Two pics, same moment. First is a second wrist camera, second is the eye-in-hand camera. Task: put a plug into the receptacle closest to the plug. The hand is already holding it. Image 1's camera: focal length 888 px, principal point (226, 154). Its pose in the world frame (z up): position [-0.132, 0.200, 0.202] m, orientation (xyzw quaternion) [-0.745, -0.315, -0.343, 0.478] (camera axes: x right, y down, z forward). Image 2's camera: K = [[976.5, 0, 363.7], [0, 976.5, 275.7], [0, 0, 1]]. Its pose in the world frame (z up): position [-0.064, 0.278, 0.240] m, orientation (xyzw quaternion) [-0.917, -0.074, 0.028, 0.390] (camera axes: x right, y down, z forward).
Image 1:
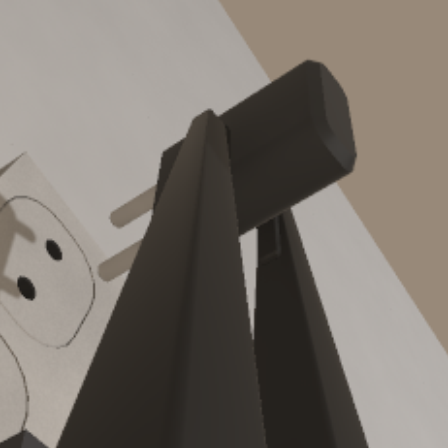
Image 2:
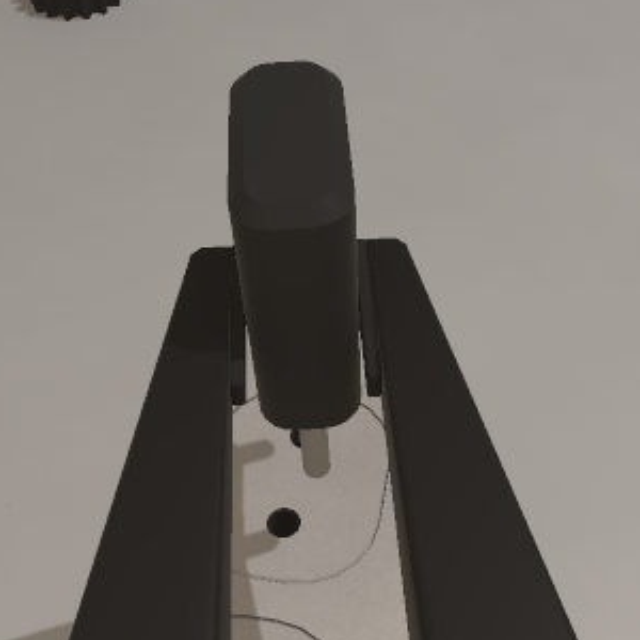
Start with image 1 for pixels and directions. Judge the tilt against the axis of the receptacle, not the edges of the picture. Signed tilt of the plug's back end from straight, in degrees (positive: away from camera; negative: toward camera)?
-3°
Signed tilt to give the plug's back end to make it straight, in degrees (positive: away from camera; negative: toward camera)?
+3°
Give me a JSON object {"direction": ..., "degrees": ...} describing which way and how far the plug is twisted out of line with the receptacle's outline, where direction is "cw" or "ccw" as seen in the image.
{"direction": "ccw", "degrees": 14}
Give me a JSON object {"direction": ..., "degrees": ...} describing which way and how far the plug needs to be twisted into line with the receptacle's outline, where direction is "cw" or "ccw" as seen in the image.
{"direction": "cw", "degrees": 14}
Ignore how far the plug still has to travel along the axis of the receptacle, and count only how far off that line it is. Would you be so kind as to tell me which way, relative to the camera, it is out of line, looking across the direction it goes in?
Away from the camera
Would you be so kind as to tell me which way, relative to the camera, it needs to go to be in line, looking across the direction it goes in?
Toward the camera
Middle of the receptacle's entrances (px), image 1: (40, 268)
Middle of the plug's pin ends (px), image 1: (109, 246)
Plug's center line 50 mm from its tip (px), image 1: (288, 137)
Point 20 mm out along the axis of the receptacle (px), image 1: (106, 227)
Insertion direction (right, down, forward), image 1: [-0.81, 0.50, 0.31]
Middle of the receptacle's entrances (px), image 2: (295, 477)
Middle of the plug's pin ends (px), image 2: (314, 420)
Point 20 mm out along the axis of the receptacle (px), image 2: (289, 408)
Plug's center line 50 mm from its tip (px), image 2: (294, 199)
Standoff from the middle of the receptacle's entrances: 1.75 cm
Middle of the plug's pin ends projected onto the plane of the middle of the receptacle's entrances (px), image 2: (316, 479)
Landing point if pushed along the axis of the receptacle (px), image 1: (51, 281)
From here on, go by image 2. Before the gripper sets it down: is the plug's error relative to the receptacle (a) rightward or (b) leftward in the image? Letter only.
a
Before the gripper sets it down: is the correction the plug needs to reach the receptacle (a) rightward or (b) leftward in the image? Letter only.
b
